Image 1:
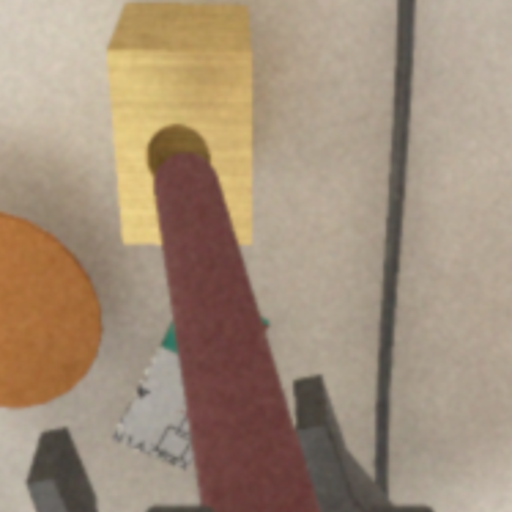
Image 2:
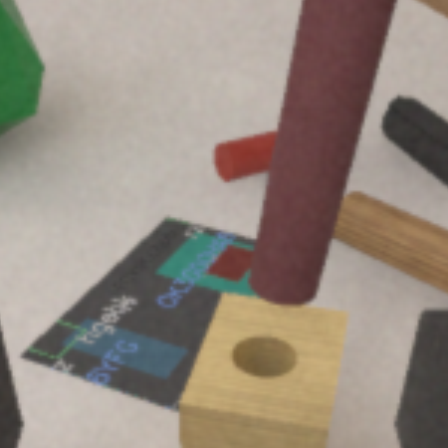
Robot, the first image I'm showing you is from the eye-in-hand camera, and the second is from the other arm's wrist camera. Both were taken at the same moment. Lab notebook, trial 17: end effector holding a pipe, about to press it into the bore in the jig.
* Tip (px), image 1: (186, 188)
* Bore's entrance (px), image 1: (178, 158)
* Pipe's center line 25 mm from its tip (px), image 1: (198, 241)
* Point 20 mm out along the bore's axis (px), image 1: (174, 195)
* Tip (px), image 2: (282, 285)
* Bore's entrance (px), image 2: (264, 356)
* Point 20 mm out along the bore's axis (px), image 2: (272, 264)
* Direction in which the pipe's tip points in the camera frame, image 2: [-0.12, 0.73, 0.68]
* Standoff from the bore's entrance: 16.2 mm
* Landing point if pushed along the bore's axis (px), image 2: (275, 358)
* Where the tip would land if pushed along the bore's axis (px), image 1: (189, 159)

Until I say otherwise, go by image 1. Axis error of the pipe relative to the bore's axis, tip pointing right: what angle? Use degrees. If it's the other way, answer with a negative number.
-6

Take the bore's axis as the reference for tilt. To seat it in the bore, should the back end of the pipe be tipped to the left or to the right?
left

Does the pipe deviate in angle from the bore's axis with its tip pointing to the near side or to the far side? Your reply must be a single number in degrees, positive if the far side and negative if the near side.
1

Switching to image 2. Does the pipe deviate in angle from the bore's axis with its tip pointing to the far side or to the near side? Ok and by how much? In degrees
0 degrees
